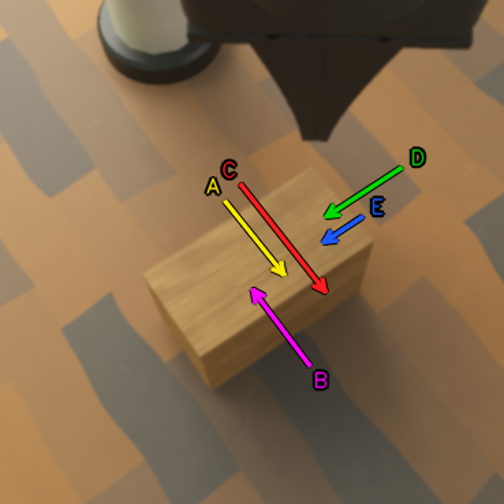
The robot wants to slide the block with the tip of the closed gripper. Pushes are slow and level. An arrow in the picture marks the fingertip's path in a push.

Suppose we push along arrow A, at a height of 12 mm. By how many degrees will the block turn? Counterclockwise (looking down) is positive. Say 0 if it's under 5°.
-36
